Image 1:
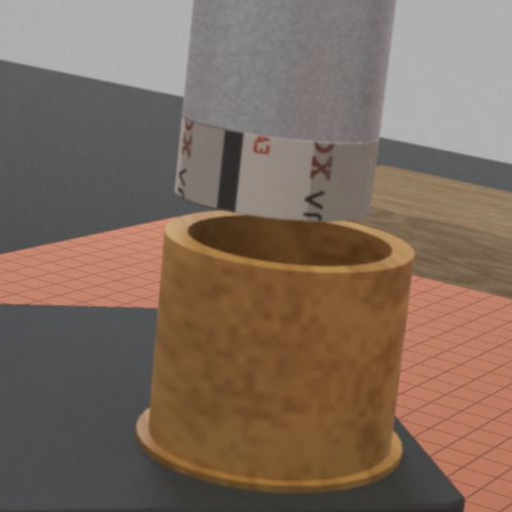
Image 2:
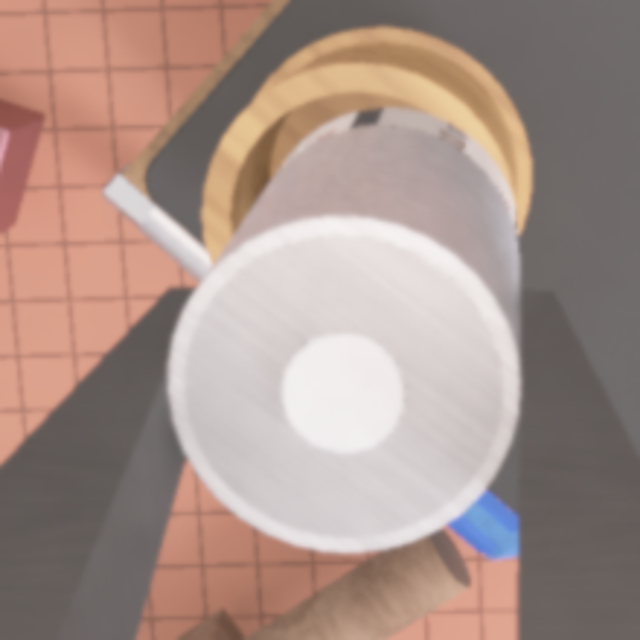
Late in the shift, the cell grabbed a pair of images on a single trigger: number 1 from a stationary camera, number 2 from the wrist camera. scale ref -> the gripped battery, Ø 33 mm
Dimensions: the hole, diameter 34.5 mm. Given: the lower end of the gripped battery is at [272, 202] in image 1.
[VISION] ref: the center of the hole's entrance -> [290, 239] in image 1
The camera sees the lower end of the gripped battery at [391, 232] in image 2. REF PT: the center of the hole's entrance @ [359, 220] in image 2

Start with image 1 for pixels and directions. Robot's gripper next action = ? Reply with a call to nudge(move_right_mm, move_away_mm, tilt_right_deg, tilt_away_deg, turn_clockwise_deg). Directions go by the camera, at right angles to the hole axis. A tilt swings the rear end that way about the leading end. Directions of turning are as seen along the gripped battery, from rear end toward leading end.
nudge(3.6, -3.0, -1, -2, 0)
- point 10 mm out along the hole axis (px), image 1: [296, 181]
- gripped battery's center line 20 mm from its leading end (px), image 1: [285, 84]
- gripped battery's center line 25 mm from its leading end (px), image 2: [375, 284]
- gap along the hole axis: 5.3 mm
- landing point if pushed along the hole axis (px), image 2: [394, 224]
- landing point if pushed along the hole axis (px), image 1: [269, 233]
